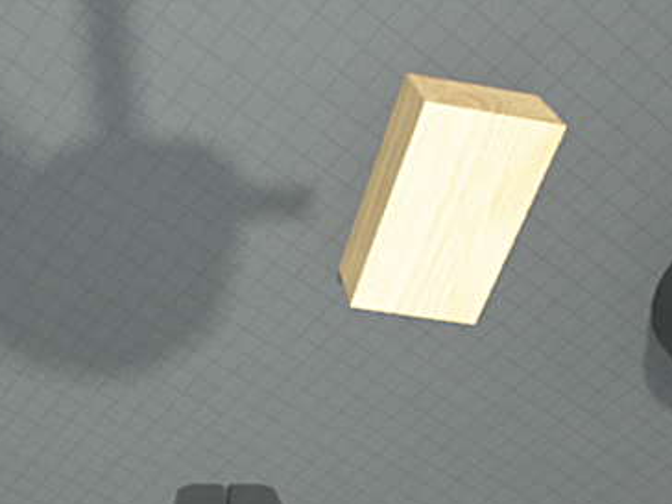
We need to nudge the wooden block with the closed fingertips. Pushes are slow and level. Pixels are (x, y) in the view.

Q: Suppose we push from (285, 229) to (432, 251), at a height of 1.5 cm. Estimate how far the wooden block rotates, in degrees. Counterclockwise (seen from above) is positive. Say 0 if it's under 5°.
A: 33
